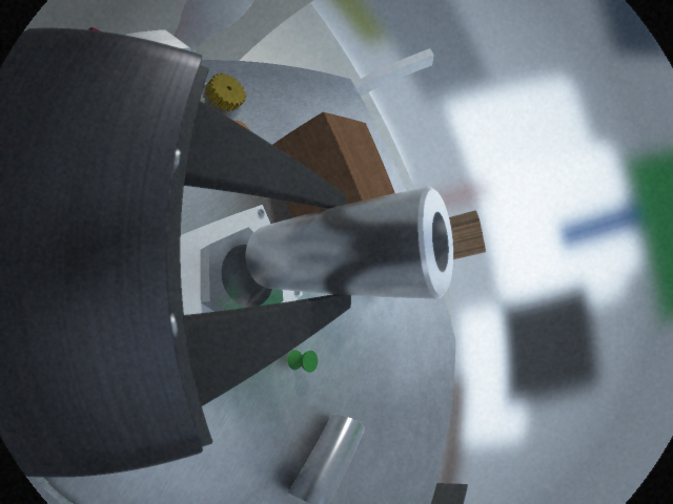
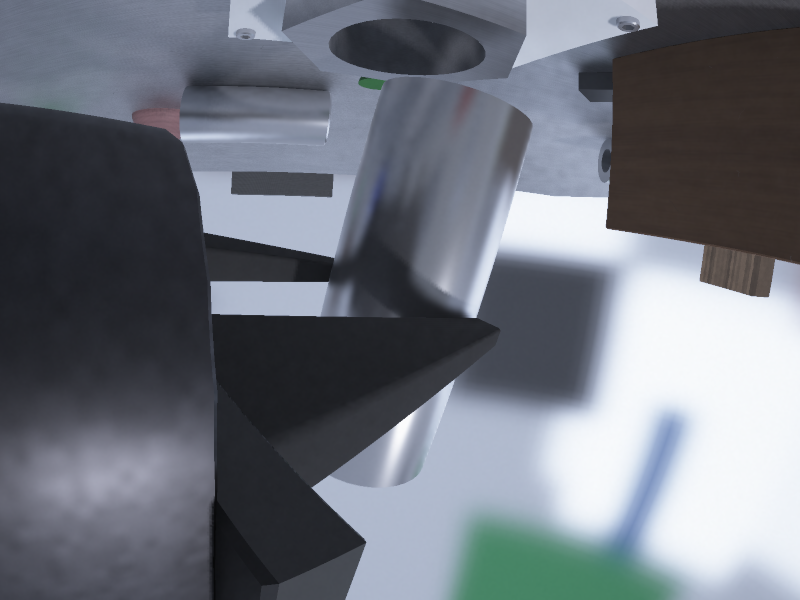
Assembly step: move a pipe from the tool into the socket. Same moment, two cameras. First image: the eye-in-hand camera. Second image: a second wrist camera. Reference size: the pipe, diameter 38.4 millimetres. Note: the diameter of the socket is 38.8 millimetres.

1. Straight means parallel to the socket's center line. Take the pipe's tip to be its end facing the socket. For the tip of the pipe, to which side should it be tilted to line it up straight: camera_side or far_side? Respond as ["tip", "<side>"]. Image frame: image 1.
["tip", "camera_side"]
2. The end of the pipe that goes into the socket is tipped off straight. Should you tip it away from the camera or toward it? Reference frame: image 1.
toward
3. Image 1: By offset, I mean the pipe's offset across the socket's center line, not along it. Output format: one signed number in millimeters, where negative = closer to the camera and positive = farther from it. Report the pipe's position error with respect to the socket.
11.6
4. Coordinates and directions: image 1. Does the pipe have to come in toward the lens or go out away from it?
in
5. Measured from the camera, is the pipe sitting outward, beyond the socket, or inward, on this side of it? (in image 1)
Outward
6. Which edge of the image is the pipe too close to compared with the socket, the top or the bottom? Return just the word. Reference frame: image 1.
top
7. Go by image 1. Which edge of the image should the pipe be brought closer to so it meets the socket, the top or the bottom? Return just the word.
bottom
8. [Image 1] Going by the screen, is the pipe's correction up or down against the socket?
The correction is down on the screen.
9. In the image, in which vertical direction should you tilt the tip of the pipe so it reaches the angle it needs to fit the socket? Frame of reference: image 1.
Down
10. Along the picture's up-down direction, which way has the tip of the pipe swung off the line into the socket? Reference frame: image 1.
Upward
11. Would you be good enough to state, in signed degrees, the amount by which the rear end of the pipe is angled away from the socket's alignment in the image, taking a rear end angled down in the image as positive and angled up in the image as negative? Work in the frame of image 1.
+7°
